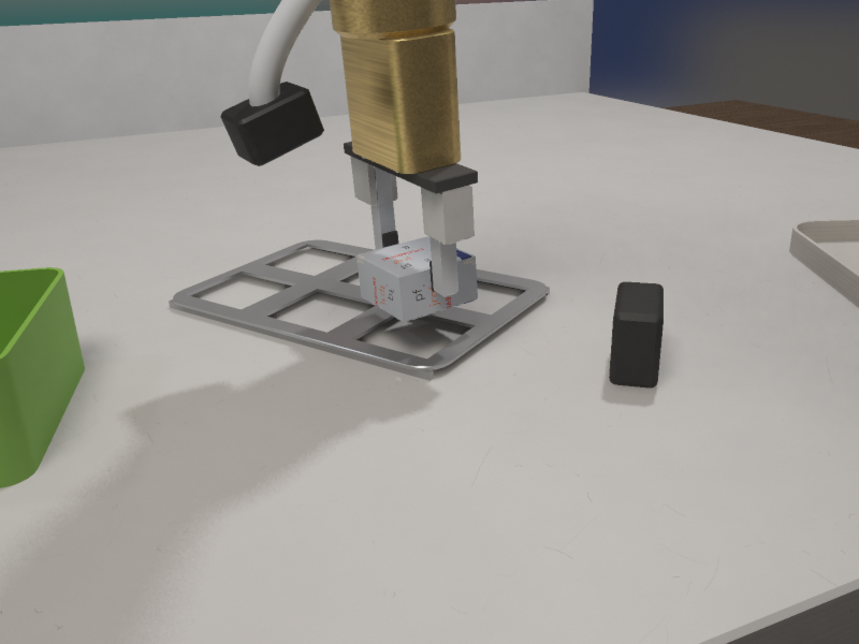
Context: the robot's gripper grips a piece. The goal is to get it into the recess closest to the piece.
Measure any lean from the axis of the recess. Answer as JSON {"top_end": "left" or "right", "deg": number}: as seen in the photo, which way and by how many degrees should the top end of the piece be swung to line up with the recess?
{"top_end": "right", "deg": 3}

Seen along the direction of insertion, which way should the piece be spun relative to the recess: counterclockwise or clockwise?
It should be spun counterclockwise.

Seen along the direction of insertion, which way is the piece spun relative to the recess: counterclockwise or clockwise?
It's spun clockwise.

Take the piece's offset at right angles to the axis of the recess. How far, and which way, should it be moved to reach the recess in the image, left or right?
2.8 mm left

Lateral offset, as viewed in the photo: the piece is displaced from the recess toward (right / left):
Right

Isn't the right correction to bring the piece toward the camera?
Yes
